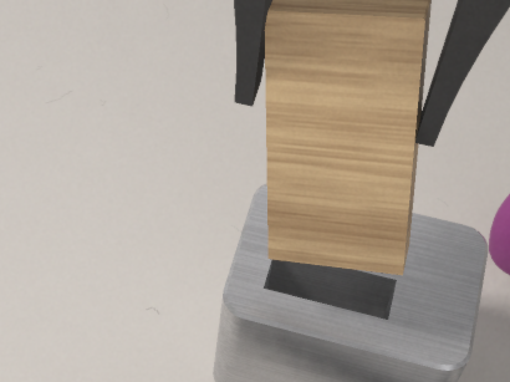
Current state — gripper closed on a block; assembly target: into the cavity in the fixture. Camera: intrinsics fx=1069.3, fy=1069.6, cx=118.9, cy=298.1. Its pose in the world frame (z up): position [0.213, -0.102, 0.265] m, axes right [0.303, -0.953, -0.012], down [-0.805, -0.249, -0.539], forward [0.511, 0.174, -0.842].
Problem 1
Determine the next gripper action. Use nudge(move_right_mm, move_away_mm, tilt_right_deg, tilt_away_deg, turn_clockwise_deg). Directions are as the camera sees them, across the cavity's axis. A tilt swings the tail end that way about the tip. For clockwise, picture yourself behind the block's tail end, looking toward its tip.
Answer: nudge(0.1, 6.8, 10, -15, 0)
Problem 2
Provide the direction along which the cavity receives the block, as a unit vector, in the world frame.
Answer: [0.00, 0.00, -1.00]
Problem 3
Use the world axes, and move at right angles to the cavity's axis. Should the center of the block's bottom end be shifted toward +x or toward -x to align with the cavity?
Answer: +x
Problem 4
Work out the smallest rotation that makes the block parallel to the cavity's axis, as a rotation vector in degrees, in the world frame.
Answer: [10, -15, 0]
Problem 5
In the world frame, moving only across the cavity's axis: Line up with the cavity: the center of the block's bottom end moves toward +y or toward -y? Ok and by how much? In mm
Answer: 0 mm
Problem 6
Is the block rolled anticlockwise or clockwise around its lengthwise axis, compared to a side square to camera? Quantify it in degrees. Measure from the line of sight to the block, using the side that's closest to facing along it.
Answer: clockwise, 9°
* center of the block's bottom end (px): (338, 252)
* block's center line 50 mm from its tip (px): (345, 82)
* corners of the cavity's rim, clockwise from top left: (274, 249), (396, 280), (388, 320), (263, 288)
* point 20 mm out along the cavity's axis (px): (341, 243)
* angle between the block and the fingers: 18°
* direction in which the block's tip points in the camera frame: [0.10, 0.76, 0.64]
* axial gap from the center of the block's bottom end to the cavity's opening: 25 mm
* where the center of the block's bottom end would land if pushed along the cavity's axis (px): (324, 303)
